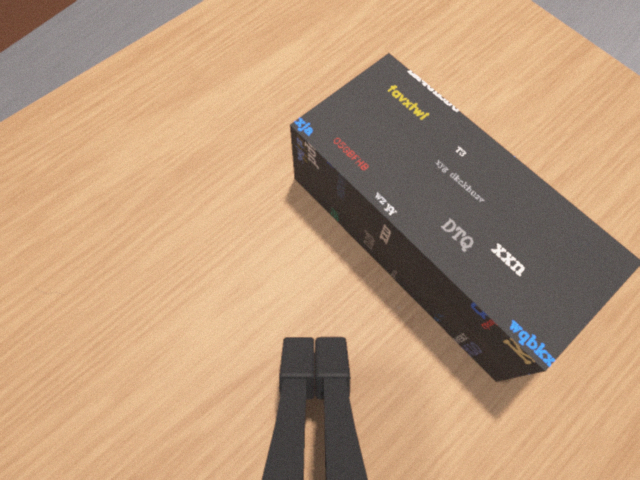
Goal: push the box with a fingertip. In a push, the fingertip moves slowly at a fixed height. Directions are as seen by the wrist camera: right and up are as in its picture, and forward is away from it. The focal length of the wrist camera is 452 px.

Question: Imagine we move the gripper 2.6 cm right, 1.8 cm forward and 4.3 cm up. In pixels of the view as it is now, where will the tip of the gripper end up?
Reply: (390, 209)

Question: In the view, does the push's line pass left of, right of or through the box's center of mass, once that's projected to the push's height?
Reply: Left of it

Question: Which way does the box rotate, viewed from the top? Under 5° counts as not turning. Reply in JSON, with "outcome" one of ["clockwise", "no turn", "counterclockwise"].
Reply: {"outcome": "clockwise"}
